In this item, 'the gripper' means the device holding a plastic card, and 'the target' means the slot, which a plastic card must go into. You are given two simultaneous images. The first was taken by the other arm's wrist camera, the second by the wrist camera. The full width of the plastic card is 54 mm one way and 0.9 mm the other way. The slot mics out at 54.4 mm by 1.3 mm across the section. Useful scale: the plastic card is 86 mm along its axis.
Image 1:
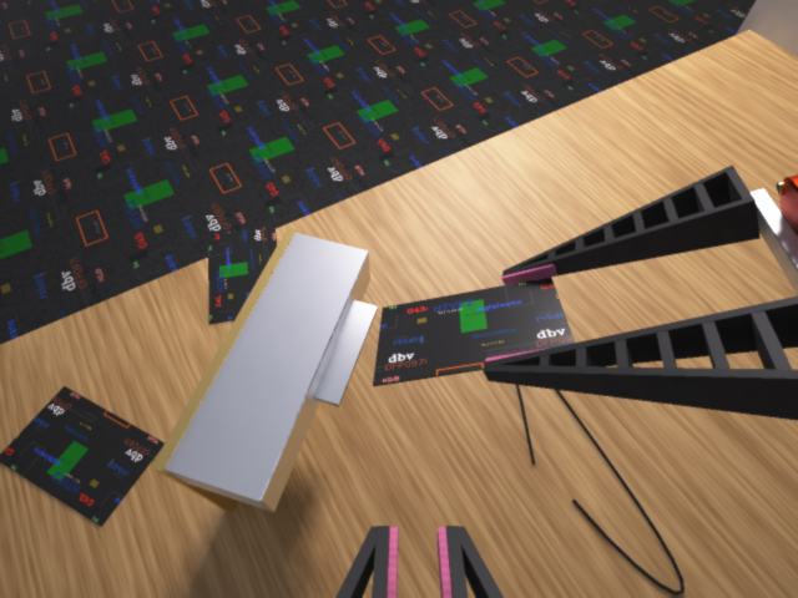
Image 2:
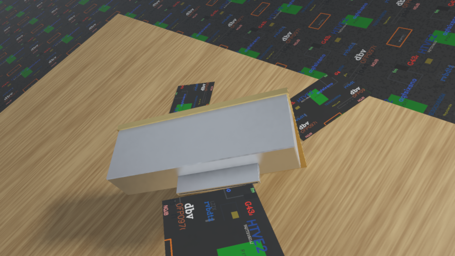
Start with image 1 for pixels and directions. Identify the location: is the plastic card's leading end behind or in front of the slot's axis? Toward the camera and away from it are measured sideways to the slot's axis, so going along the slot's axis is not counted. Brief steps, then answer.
Image 1: tip at [378, 343], slot at [359, 354]
Image 2: tip at [208, 192], slot at [217, 188]
Let g be the gap along the axis, d the offset away from image 1's camera, and s the offset downward in image 1
s ≈ -7.5 mm
In image 1 it looks 7.1 mm out along the axis: 0.98 g + 0.19 d = 7.1
In image 2 it looks -5.0 mm across the axis (right is positive): 0.71 d - 0.7 s = -5.0
Solving: g = 10.0 mm, d = -14.4 mm
So: in front
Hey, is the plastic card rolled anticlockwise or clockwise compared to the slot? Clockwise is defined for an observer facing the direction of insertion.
clockwise
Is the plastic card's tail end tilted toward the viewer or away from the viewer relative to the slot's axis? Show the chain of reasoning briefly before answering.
If it were straight, the plastic card would be seen about 81° from end-on
It's seen about 75° from end-on
Its tail end leans 81 - 75 = 6° toward the viewer, so its tip points away from the viewer
So: toward
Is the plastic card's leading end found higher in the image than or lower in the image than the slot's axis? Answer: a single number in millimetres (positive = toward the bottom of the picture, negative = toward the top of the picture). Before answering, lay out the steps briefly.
Tip at [378, 343], slot at [359, 354]
Gap along the axis ≈ 10.1 mm
Pushed straight in, it lands at [357, 337]
Its miss has a component of 15.5 px toward the top of the picture
Scale that way ≈ 2.05 px/mm
Offset = 15.5 / 2.05 = 7.6 mm
So: -7.6
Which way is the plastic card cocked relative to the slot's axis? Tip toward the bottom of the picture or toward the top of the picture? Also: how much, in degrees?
24° down
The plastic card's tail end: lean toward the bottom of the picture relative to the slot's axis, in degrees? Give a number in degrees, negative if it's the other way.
-24
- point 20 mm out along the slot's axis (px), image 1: [397, 365]
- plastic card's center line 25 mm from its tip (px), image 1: [429, 334]
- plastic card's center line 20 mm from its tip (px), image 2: [214, 217]
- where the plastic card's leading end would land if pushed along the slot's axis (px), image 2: [209, 176]
